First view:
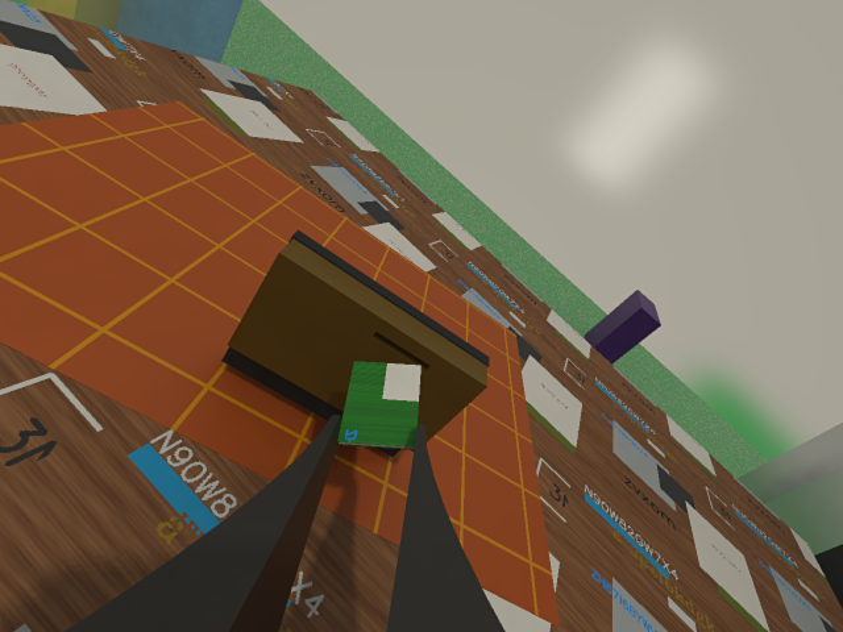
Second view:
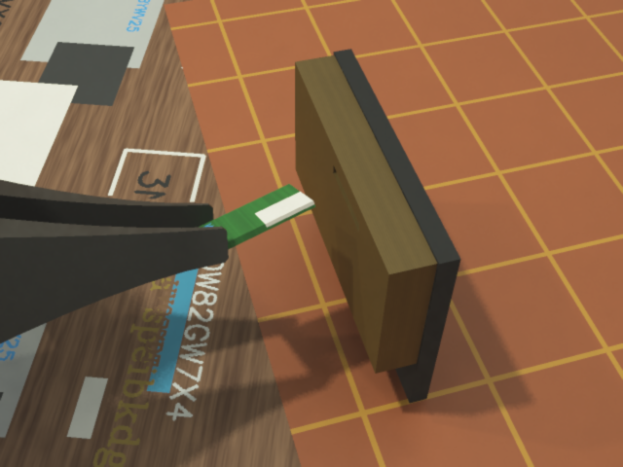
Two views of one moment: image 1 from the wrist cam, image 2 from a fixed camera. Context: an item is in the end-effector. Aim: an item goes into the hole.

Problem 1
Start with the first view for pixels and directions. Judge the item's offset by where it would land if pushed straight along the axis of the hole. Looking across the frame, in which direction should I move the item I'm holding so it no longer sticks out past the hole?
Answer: To the right.
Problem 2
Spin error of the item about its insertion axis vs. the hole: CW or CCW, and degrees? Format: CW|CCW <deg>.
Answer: CCW 32
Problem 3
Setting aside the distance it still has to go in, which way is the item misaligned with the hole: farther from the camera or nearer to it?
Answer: Nearer
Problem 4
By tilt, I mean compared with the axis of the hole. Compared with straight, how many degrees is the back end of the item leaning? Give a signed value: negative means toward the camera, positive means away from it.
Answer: +13°
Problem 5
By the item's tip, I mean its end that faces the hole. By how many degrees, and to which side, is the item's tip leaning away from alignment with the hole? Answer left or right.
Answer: 6 degrees, left
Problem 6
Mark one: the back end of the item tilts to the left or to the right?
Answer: right
